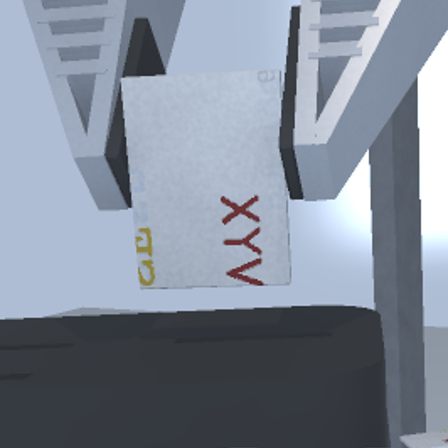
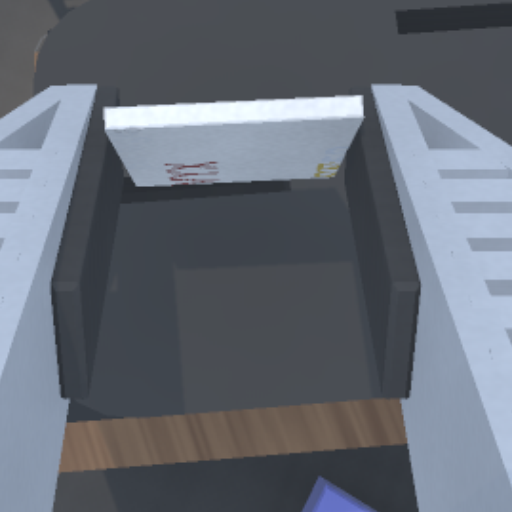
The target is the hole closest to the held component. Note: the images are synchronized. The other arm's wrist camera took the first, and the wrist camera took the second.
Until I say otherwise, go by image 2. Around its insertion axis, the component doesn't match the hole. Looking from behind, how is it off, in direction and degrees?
Clockwise by 2°

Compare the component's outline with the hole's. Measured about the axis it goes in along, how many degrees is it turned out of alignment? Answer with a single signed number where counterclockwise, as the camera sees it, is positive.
-2 degrees

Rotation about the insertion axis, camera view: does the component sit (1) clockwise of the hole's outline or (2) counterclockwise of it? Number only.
1

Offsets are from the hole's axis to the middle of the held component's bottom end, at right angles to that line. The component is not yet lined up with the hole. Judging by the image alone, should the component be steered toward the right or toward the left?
Toward the left

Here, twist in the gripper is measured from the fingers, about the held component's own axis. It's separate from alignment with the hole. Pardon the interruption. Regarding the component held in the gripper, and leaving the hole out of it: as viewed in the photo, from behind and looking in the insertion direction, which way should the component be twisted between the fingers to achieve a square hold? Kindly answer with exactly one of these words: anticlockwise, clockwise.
clockwise

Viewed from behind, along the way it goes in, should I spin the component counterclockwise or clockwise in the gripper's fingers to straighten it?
clockwise

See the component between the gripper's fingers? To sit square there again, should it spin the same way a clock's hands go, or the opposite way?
It should spin the same way as a clock's hands, by 3°.
